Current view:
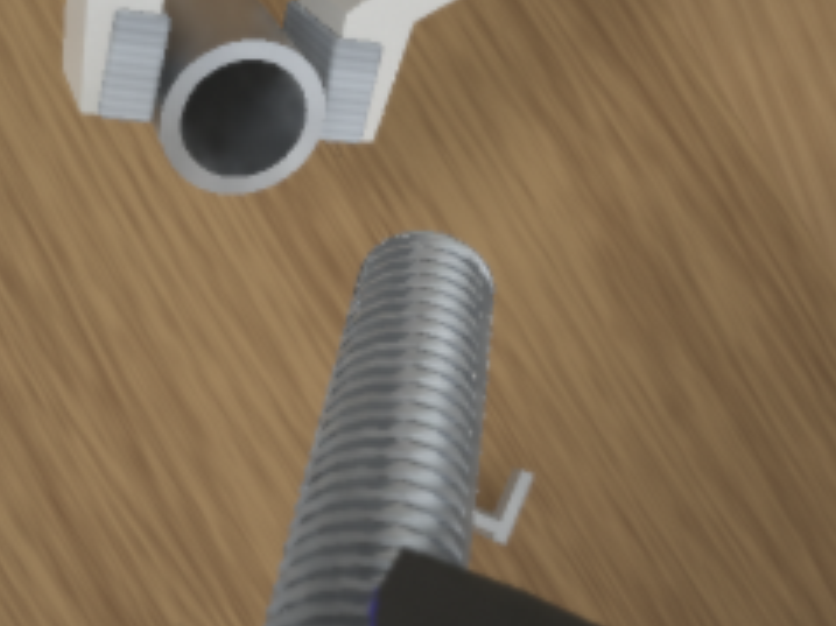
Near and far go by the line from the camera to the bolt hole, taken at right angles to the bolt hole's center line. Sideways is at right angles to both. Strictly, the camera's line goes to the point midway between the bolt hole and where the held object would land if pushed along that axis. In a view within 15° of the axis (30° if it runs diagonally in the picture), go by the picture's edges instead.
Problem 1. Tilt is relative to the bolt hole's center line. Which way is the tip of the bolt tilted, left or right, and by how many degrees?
Right, 25 degrees

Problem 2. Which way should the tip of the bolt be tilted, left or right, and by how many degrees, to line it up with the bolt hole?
Left, 25 degrees

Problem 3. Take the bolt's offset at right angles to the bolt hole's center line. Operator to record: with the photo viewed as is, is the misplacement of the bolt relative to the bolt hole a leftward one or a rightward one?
Rightward

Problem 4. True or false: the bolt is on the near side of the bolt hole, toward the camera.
False

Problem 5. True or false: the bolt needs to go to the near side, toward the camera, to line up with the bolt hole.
True

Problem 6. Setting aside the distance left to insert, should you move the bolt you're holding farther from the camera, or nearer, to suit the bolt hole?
Nearer
